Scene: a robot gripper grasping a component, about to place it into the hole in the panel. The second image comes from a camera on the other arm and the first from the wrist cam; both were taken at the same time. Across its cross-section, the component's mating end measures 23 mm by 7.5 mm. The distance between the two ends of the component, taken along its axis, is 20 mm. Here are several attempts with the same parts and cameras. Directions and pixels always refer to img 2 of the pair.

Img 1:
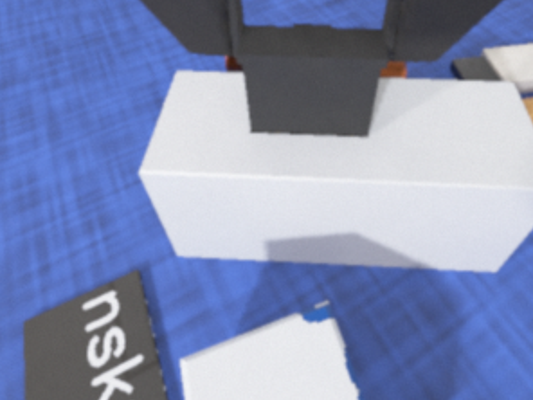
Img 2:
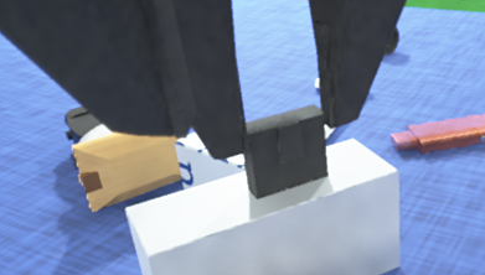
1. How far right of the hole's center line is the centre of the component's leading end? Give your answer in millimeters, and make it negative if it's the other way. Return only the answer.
0
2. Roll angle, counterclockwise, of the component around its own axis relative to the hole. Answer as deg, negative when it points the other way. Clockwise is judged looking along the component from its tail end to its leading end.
0.0
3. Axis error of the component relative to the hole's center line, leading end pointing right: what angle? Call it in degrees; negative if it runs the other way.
0.0
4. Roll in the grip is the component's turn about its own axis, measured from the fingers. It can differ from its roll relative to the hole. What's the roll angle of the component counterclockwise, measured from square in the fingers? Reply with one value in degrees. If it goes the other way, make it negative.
0.0
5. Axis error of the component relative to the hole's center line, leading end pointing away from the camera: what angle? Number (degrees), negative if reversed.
0.0
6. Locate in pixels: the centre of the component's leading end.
(288, 181)
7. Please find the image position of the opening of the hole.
(288, 181)

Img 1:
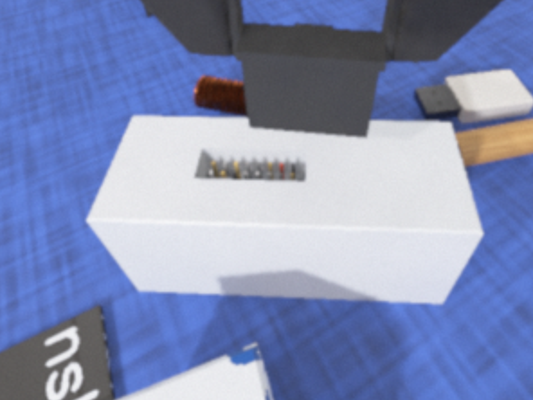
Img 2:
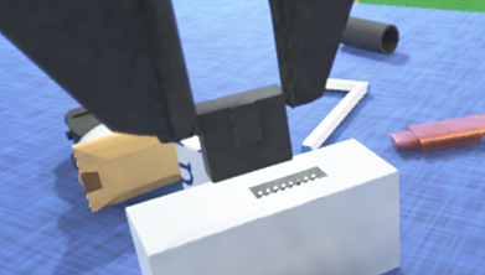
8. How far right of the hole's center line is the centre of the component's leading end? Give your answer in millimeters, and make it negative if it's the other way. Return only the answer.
-10
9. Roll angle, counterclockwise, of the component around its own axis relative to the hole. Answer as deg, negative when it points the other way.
-3.5
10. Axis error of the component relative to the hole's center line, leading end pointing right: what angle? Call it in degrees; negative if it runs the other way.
1.8
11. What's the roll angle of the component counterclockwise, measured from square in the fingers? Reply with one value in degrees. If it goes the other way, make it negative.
-3.5
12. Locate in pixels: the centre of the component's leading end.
(250, 167)
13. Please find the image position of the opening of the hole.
(288, 181)
